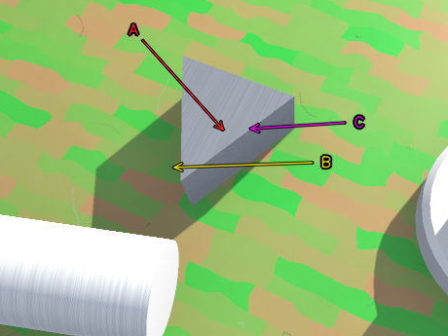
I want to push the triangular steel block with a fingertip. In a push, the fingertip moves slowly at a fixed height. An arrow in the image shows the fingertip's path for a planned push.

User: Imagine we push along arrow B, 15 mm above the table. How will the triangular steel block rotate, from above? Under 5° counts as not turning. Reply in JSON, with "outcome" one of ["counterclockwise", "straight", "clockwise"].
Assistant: {"outcome": "clockwise"}

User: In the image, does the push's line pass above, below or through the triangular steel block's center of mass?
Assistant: Below it

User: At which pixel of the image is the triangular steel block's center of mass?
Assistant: (223, 125)

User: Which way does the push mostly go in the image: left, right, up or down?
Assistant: left

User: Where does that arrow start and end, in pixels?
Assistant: From (312, 162) to (174, 167)
